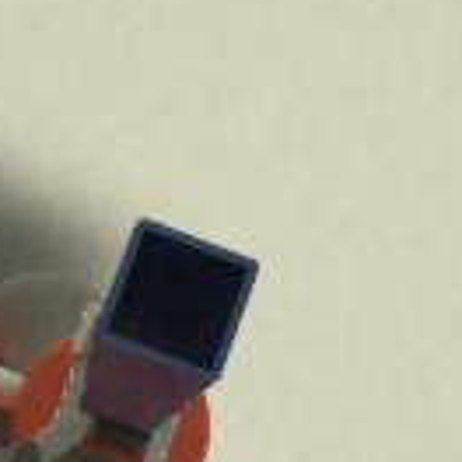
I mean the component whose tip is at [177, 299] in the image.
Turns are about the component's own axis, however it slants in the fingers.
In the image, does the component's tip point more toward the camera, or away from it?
Toward
